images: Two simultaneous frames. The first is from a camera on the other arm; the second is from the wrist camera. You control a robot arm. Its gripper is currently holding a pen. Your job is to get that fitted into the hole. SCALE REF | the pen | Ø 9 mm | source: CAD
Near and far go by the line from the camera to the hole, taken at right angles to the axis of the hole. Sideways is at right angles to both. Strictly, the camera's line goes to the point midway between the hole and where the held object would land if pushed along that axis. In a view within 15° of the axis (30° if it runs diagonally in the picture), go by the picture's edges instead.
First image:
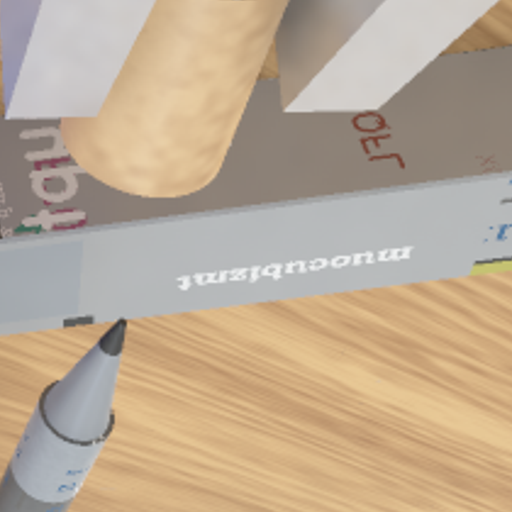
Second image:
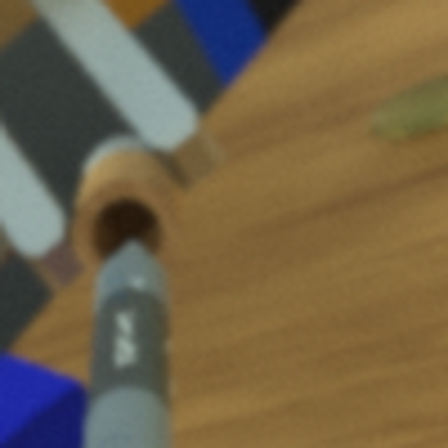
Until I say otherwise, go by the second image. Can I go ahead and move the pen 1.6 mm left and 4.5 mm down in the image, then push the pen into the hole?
Not yet. Swing the pen's back end 5° up in the image, pivoting on its leading end. Then make that move, and slide it straight in.
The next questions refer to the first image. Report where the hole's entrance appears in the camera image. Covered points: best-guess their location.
x=140, y=138
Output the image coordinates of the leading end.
x=122, y=321
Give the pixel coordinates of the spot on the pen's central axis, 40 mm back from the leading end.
x=33, y=496
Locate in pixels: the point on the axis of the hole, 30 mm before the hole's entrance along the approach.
x=74, y=325
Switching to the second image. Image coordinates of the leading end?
x=133, y=241
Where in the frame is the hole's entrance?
x=126, y=234
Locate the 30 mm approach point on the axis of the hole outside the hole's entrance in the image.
x=121, y=282
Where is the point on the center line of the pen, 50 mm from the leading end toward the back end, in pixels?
x=130, y=374
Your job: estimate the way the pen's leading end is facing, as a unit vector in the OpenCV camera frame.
[0.01, -0.49, 0.87]
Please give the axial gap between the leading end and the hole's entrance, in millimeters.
25.4 mm
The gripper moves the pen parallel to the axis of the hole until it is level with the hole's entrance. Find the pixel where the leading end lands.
x=137, y=203
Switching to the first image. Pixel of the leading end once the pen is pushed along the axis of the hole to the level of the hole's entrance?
x=185, y=160
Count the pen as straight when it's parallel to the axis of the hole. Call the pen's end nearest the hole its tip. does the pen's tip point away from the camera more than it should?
no
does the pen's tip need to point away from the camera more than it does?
yes
